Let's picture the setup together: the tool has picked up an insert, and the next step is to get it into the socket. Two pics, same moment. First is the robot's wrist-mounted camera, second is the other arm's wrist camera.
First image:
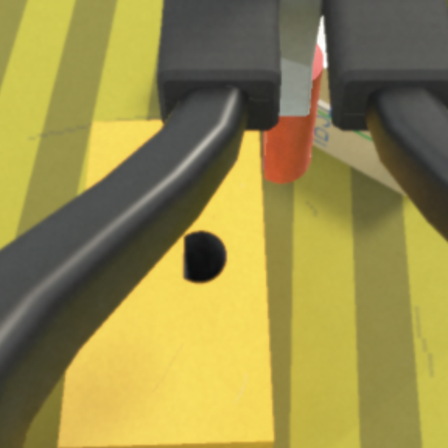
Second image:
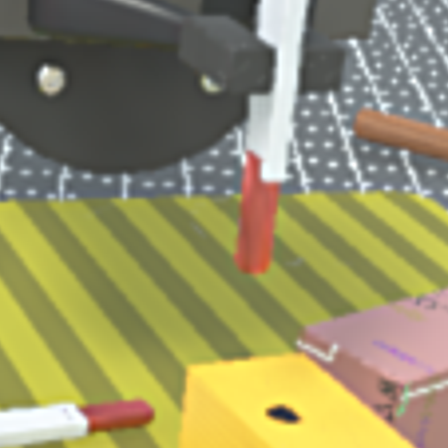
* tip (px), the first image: [280, 162]
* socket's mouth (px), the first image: [200, 256]
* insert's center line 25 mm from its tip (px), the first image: [291, 27]
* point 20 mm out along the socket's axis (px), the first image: [194, 186]
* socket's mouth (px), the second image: [285, 414]
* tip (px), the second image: [252, 269]
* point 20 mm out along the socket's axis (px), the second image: [300, 313]
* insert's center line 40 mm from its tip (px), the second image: [280, 30]
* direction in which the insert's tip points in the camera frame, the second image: [-0.11, 0.83, 0.54]
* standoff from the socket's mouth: 28.5 mm
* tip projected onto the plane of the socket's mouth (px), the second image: [233, 416]
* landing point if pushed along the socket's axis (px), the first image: [272, 268]
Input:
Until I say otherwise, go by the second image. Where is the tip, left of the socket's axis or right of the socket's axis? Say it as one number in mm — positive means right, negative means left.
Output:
-9.4
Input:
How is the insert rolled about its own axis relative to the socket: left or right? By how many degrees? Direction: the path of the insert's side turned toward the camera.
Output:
left, 2°
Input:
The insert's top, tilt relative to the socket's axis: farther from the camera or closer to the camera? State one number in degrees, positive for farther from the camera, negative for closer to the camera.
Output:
0
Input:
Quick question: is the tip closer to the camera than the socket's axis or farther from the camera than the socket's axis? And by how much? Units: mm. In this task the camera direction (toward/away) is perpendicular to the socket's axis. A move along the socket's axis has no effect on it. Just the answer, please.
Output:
closer, 3.7 mm
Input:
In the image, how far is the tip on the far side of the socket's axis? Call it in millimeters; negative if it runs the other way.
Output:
-3.7
